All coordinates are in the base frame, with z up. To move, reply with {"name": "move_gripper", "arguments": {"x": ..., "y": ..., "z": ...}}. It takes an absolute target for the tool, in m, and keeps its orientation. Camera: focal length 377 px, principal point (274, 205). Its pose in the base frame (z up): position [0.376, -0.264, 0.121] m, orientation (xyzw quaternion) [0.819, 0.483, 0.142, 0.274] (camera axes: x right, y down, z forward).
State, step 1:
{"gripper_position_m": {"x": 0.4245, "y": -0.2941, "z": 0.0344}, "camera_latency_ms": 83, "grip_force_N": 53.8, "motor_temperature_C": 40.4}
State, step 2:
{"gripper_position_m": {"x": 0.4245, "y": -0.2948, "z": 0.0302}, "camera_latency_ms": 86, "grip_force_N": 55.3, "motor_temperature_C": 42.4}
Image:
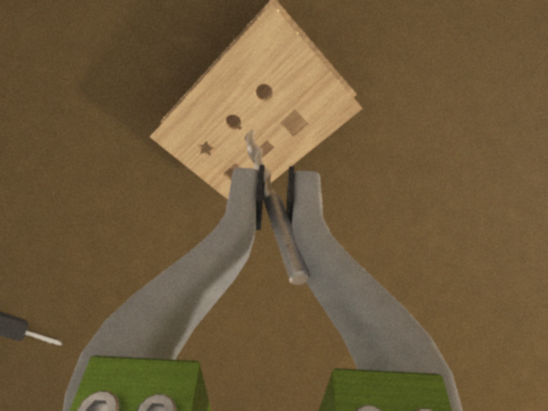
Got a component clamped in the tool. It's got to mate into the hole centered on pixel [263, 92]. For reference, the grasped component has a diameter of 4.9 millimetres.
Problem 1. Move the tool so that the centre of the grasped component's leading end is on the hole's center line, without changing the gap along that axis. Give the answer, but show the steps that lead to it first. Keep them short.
Now at {"x": 0.4245, "y": -0.2948, "z": 0.0302}
Move by {"x": -0.0042, "y": 0.0067, "z": 0.0000}
x: 0.4245 - 0.0042 = 0.4203
y: -0.2948 + 0.0067 = -0.2881
z: 0.0302 + 0.0000 = 0.0302
Answer: {"name": "move_gripper", "arguments": {"x": 0.4203, "y": -0.2881, "z": 0.0302}}
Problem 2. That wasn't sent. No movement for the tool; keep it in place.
{"name": "move_gripper", "arguments": {"x": 0.4245, "y": -0.2948, "z": 0.0302}}
